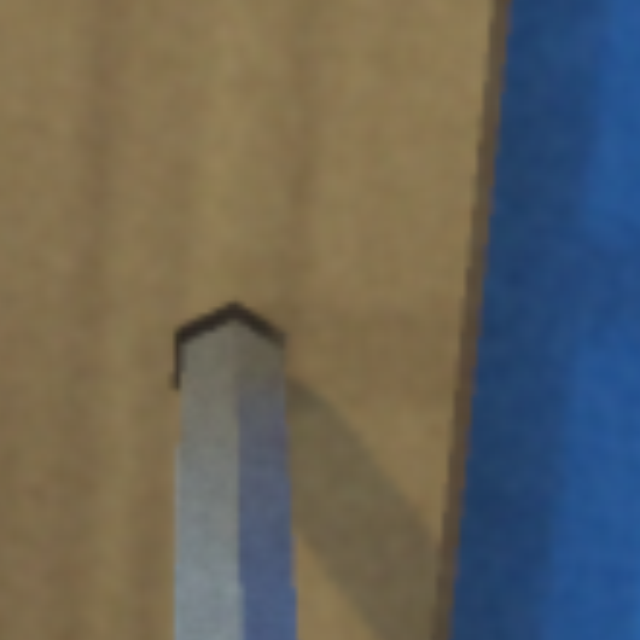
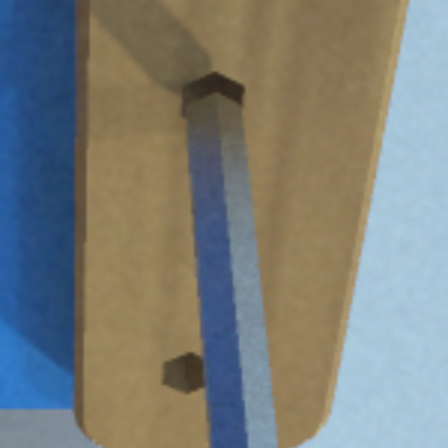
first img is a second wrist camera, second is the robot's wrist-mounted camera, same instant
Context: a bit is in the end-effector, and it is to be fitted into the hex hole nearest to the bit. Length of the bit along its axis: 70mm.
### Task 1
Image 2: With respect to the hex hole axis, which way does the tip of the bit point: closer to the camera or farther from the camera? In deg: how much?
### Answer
farther, 0.1°
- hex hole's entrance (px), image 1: [230, 361]
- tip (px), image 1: [231, 370]
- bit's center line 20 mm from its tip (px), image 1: [234, 606]
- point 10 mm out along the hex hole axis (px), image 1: [232, 467]
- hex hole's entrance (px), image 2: [212, 101]
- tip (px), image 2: [213, 116]
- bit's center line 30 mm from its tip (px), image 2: [240, 420]
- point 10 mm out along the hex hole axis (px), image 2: [220, 190]
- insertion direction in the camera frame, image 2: [0.00, -0.80, 0.60]
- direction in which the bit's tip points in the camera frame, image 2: [0.00, -0.80, 0.60]
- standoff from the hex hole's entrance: 1 mm
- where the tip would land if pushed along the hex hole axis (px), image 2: [212, 103]
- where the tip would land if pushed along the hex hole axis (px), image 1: [230, 356]
